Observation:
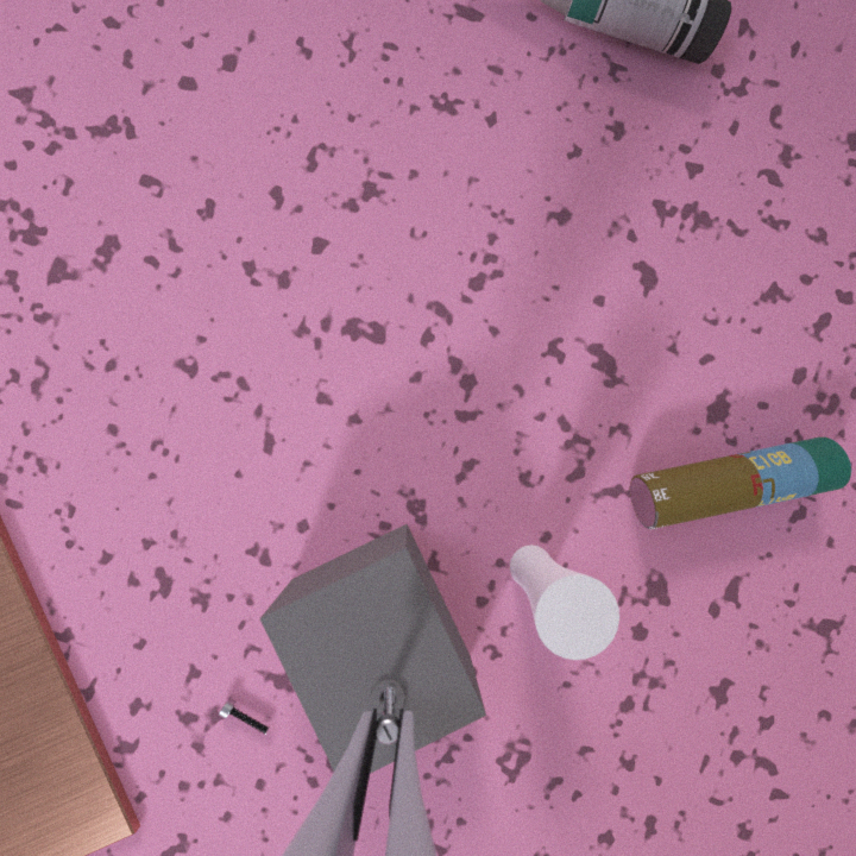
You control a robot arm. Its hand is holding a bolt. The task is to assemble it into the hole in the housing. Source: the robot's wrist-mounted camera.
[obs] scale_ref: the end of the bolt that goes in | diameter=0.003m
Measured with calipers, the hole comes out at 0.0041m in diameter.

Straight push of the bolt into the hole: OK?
No. Swing the bolt's back end 2° toward the viewer, pivoting on its tip. Move the bolt 2 mm away from the viewer. Then push it straight in.
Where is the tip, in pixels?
[389, 692]
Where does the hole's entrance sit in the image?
[388, 698]
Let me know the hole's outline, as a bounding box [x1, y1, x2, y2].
[380, 690, 395, 706]
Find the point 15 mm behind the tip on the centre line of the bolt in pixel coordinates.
[387, 727]
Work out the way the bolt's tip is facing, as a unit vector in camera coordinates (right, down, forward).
[-0.06, -0.05, 1.00]
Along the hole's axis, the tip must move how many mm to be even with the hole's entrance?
1 mm
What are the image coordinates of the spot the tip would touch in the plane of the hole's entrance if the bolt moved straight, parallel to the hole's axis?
[389, 689]
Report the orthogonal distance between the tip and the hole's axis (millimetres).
2 mm
